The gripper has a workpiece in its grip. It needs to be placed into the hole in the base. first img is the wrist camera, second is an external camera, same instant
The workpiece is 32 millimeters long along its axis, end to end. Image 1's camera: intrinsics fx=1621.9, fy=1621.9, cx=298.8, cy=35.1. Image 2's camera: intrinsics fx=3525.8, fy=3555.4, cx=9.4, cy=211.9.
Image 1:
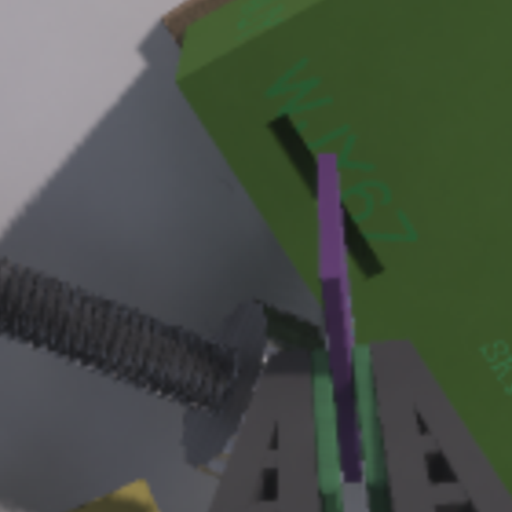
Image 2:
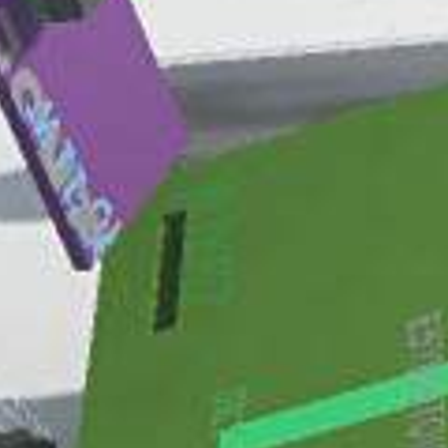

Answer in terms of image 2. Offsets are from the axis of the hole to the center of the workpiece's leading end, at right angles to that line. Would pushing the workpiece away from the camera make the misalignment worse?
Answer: No
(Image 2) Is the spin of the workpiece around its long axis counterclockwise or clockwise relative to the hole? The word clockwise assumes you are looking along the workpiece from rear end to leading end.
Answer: Clockwise
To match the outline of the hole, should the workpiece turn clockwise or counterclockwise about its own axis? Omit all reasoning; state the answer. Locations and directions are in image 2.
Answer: Counterclockwise
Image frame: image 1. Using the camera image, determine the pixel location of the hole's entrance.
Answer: (326, 198)
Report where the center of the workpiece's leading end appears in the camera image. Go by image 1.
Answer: (336, 244)
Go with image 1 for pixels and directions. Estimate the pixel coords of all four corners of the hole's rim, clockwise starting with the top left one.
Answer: (264, 124), (286, 112), (385, 270), (364, 281)
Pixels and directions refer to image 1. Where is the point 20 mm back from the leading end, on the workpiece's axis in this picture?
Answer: (339, 325)
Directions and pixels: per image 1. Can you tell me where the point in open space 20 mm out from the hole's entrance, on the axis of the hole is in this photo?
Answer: (328, 270)
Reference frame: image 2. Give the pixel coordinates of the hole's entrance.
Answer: (168, 269)
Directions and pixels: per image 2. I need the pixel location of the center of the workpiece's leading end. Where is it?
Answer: (134, 205)
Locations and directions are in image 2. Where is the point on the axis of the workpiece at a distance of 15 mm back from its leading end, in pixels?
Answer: (81, 85)
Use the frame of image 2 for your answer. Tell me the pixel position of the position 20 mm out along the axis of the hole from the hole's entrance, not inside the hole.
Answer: (99, 112)
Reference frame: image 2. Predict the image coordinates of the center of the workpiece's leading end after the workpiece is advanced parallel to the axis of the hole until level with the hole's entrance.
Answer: (167, 279)
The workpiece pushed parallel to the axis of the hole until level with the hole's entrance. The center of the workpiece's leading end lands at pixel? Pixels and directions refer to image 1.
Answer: (334, 211)
